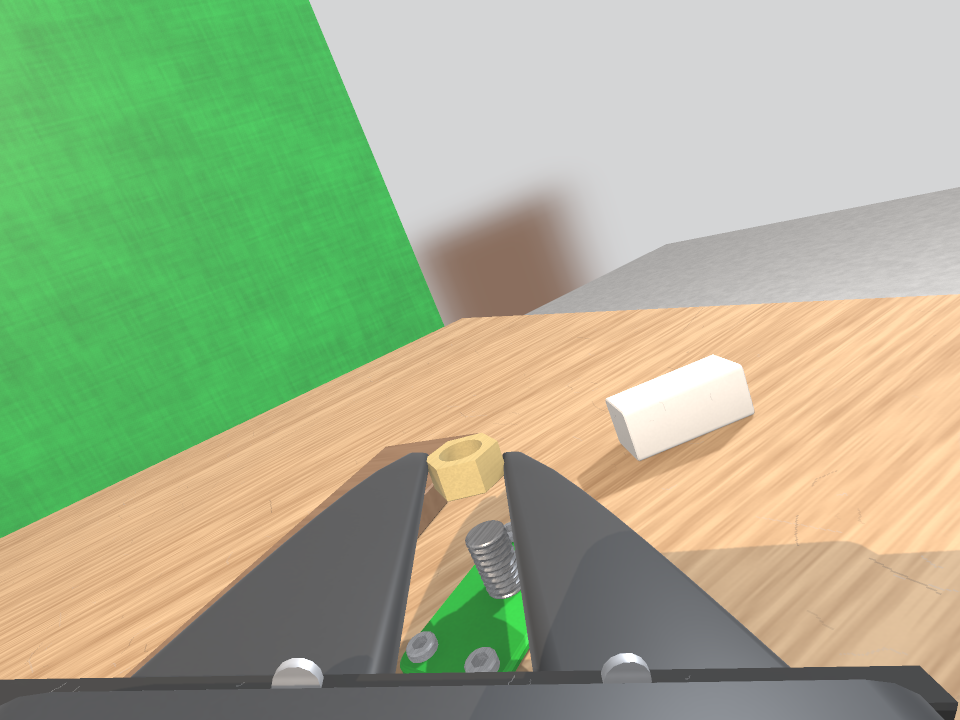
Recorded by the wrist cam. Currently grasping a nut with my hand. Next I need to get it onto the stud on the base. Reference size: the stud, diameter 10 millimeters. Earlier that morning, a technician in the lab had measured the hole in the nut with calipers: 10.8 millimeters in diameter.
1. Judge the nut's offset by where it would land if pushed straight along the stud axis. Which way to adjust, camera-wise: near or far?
Near.
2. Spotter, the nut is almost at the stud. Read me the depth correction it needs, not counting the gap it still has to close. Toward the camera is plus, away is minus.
+9.0 mm
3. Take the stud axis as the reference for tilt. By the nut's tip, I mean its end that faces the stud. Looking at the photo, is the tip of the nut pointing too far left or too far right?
It's pointing too far left.
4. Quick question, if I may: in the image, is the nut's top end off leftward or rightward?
It is off 4° rightward.
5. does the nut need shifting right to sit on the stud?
no
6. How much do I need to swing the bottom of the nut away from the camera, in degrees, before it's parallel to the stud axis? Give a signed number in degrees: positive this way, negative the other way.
0
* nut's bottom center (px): (471, 481)
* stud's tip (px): (484, 532)
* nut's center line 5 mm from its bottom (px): (464, 463)
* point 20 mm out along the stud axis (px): (451, 457)
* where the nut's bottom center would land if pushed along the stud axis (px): (484, 511)
